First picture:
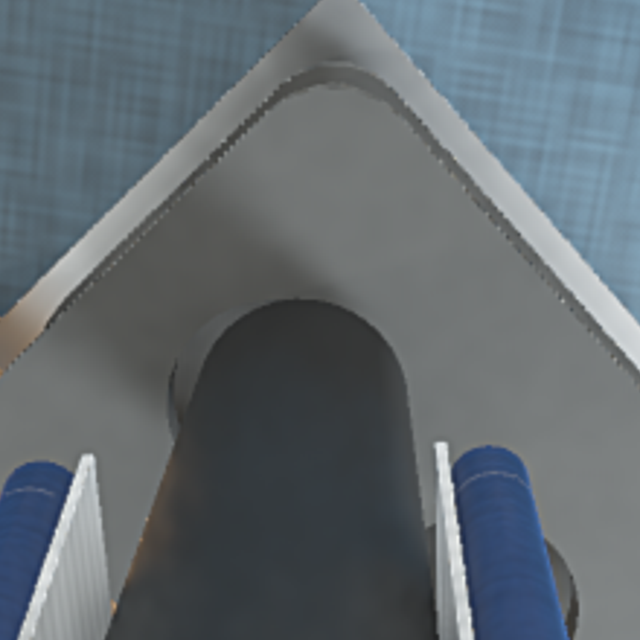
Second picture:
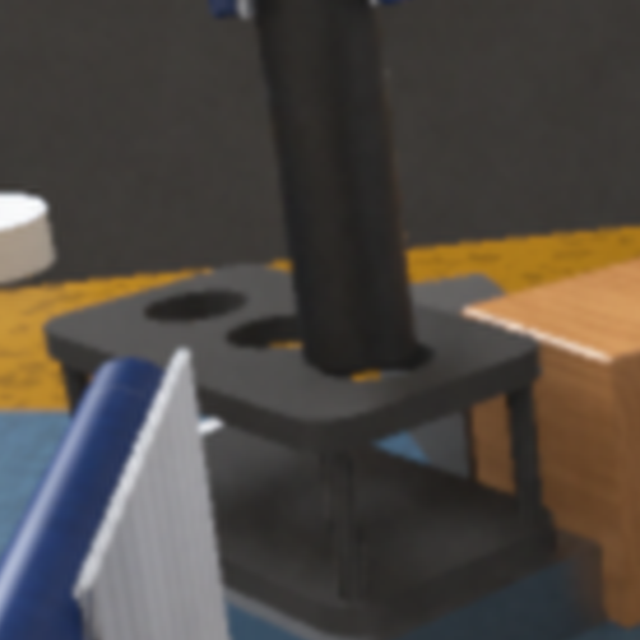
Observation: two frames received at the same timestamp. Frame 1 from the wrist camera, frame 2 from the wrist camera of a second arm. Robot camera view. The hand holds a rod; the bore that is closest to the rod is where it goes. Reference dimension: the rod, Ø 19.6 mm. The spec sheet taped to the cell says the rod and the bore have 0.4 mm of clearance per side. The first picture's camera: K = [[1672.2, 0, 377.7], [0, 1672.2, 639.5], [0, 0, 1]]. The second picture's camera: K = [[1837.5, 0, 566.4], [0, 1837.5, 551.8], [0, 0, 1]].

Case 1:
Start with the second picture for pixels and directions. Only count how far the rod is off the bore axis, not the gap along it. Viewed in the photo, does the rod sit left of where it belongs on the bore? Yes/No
Yes
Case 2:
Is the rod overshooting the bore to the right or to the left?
left
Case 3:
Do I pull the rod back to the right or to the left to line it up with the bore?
right
